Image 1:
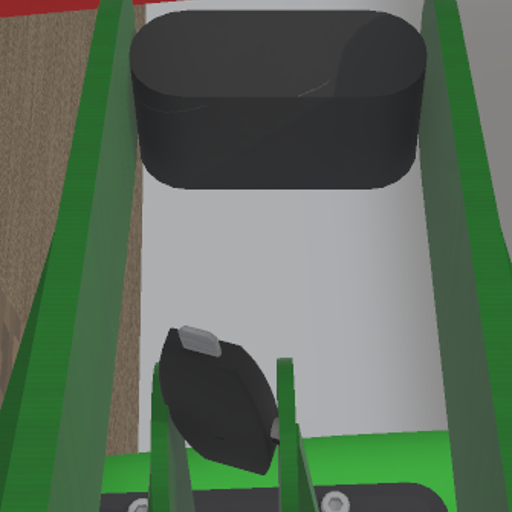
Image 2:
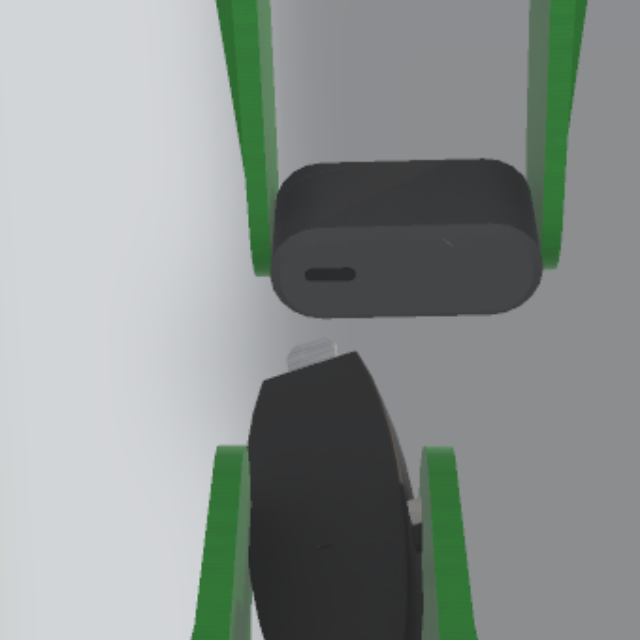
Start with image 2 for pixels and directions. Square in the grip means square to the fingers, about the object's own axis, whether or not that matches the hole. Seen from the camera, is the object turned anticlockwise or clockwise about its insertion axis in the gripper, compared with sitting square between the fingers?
Anticlockwise
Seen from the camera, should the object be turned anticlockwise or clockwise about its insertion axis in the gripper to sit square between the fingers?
Clockwise
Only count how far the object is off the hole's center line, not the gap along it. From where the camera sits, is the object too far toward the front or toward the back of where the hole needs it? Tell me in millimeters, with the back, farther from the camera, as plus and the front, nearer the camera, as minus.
-6.7 mm
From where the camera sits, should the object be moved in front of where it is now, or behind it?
behind
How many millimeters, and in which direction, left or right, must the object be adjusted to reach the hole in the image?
1.7 mm, right
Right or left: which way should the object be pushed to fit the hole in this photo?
It should be pushed to the right.
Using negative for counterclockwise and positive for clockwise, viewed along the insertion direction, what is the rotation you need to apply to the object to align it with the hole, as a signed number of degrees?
+18°
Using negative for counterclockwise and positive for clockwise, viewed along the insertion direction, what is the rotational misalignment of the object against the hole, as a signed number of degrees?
-18°
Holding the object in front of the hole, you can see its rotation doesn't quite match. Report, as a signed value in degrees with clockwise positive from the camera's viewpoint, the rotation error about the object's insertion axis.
-18 degrees
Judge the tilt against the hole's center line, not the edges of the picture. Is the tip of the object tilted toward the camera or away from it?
toward
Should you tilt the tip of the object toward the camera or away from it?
away
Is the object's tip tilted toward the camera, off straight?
Yes.
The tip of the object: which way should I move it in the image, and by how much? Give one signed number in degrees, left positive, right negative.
-6°
